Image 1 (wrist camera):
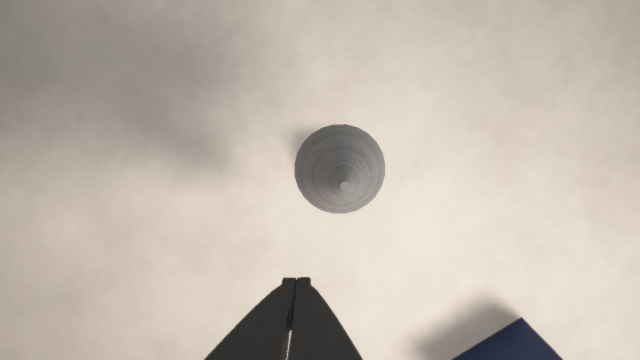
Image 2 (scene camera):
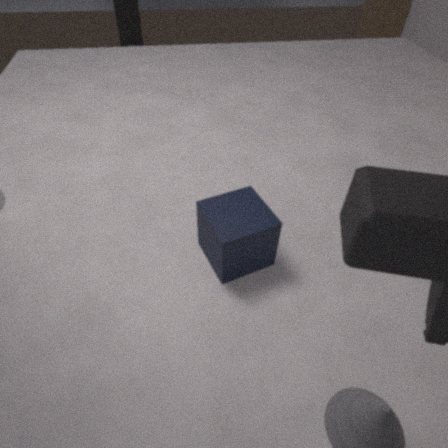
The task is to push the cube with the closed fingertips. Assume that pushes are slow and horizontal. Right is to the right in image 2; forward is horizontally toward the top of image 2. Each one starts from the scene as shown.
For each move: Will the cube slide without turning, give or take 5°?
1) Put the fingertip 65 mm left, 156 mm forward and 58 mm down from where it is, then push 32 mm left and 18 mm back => No.
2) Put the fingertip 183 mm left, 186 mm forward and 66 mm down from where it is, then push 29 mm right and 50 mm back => No.
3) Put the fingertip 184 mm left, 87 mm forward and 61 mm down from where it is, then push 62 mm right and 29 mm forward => No.
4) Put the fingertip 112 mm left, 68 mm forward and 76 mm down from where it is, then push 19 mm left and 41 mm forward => No.
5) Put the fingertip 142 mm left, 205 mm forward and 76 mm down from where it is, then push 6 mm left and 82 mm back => No.
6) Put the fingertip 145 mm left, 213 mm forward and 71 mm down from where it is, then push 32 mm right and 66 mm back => No.
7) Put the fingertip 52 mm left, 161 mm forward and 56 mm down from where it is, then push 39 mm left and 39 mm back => No.
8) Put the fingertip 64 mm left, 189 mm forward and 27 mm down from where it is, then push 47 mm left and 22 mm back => No.
